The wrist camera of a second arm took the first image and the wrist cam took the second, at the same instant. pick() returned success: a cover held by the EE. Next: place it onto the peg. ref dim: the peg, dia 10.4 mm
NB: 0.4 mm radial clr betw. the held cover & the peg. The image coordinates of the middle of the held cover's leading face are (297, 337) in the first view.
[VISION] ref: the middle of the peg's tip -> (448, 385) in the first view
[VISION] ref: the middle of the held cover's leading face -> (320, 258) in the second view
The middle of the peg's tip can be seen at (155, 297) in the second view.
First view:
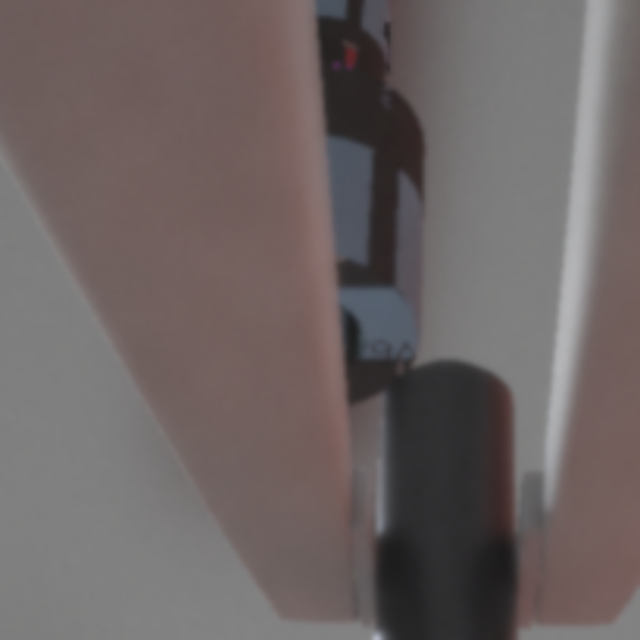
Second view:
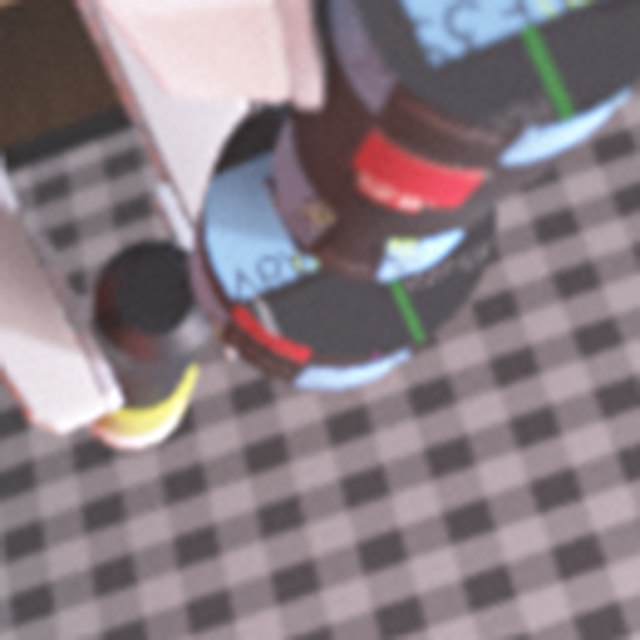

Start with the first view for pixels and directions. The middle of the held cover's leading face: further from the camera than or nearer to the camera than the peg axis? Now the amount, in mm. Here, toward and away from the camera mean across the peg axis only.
further, 3.9 mm

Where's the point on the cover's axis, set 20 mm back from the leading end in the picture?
(311, 177)

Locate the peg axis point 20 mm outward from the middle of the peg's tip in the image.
(449, 213)

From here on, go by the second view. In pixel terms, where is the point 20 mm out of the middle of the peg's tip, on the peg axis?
(163, 266)

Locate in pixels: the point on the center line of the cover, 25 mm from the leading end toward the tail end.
(352, 210)

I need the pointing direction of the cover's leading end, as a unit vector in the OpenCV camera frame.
[-0.12, 0.05, 0.99]

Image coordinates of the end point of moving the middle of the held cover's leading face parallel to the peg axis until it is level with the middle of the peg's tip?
(311, 271)

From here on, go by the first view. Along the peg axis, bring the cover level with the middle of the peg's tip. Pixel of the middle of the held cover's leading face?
(291, 409)

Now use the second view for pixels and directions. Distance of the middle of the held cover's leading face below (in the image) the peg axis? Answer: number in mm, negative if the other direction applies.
-2.4

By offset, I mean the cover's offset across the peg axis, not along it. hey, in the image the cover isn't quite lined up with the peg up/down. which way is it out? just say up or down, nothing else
up
